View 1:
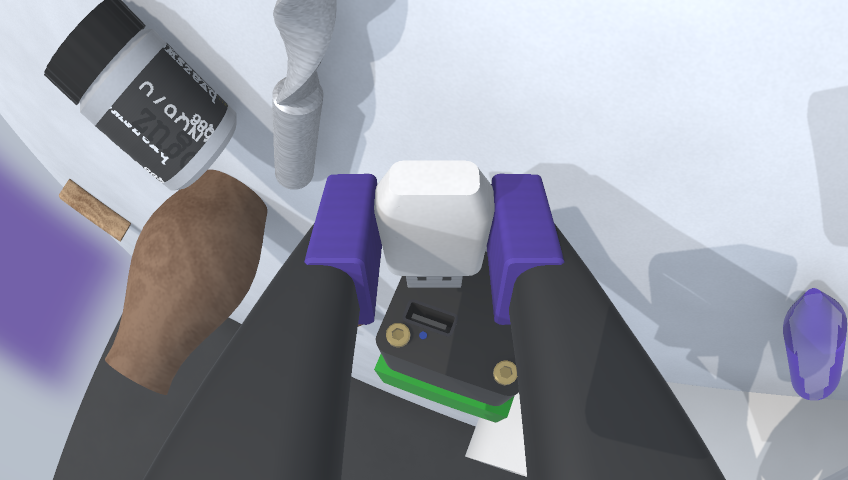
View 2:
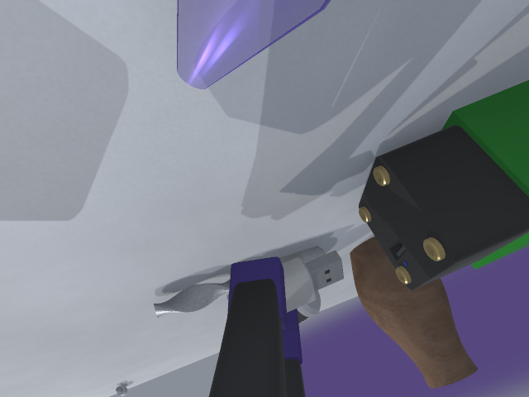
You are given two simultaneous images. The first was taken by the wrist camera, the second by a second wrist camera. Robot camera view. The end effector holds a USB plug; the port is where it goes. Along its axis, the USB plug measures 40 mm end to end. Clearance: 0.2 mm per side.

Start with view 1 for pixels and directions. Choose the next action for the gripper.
Roll the USB plug 20° clockwise, as seen from its back end. Shift the USB plug 1.1 mm left and 3.0 mm toward the camera. Then slide it straight in.
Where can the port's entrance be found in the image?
x=430, y=317
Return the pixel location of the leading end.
x=434, y=278
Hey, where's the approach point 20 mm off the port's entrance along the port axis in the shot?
x=429, y=291
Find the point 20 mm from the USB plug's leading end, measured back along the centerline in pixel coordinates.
x=434, y=238
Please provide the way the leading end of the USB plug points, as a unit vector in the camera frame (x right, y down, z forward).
[0.00, 0.45, 0.90]
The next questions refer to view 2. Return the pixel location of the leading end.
x=339, y=264
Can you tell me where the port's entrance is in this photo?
x=397, y=249
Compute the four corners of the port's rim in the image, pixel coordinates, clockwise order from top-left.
x=398, y=237, x=406, y=250, x=396, y=261, x=389, y=249
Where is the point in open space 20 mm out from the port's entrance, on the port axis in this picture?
x=345, y=272
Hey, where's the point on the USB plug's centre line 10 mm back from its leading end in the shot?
x=313, y=275
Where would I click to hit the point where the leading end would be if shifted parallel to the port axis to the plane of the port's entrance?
x=392, y=241
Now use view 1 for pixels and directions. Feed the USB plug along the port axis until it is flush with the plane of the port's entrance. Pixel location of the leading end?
x=434, y=307
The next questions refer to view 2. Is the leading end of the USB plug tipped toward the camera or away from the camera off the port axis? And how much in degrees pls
0°
